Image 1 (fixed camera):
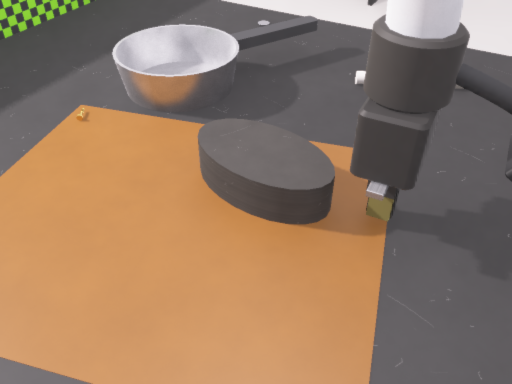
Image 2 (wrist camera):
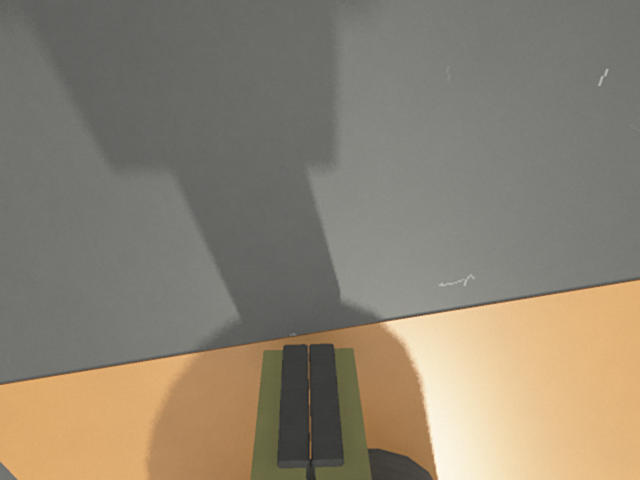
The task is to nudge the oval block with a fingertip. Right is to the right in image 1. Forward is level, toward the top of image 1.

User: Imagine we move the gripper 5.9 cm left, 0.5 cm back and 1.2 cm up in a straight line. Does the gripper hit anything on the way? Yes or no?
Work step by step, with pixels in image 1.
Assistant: Path of the gripper's tip: (380, 211) to (313, 203)
Height above the table: 0.7 cm to 1.9 cm
After 3.7 cm, a finger hits the oval block at (328, 201).
Answer: Yes
